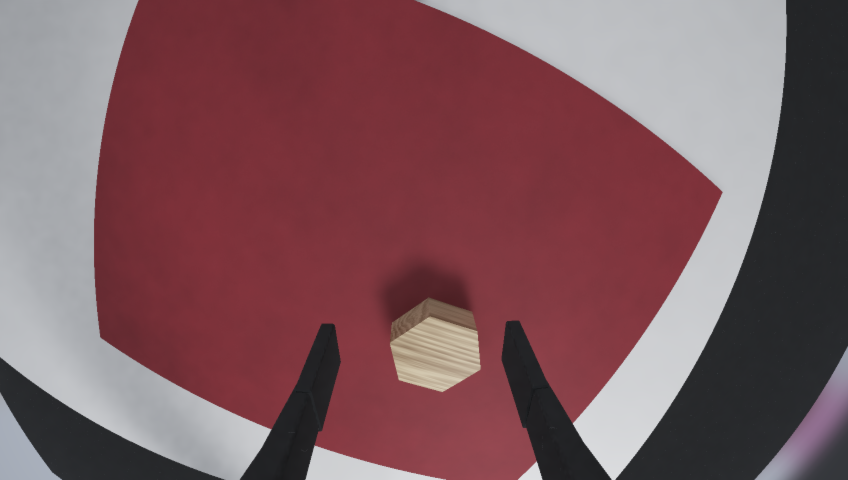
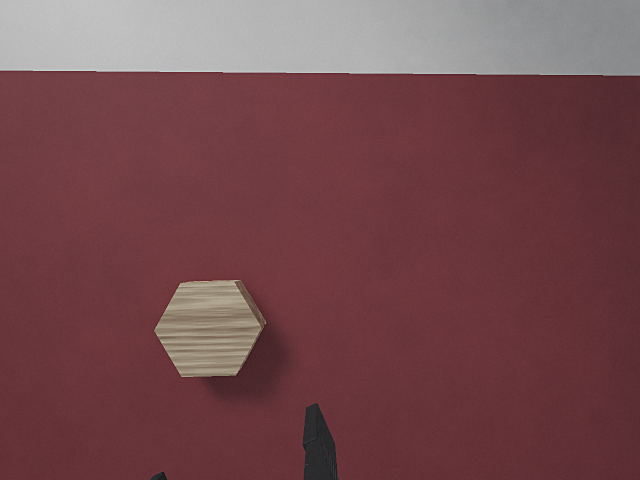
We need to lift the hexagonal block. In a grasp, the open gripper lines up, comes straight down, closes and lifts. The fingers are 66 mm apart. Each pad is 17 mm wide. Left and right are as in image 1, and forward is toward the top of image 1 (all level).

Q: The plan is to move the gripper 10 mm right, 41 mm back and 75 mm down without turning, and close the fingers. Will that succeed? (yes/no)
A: yes

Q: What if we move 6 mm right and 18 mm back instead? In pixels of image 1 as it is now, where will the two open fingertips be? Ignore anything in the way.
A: [357, 377] and [511, 373]

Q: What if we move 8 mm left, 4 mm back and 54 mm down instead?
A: [344, 290] and [467, 288]

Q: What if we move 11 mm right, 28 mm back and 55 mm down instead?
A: [380, 326] and [496, 323]

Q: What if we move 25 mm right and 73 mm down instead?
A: [406, 269] and [518, 267]

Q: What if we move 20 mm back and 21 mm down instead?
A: [351, 351] and [489, 349]

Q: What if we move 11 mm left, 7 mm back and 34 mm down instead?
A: [331, 313] and [466, 312]

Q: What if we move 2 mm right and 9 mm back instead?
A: [345, 362] and [505, 359]

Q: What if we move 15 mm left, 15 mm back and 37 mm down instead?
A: [327, 323] and [456, 323]
